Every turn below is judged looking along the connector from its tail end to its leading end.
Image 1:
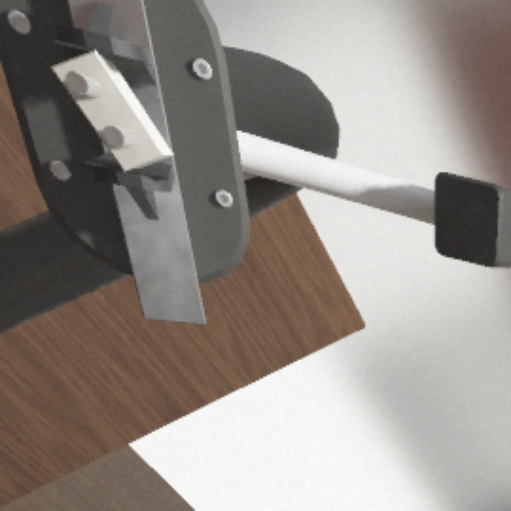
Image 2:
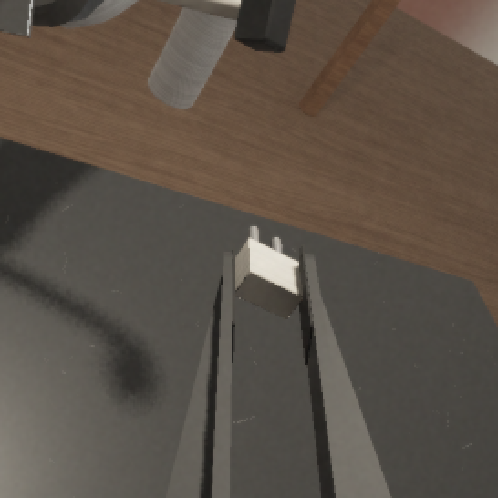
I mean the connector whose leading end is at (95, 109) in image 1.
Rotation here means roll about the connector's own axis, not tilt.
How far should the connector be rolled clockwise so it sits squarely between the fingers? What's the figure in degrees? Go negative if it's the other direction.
-28.5
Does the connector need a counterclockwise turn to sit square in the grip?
Yes
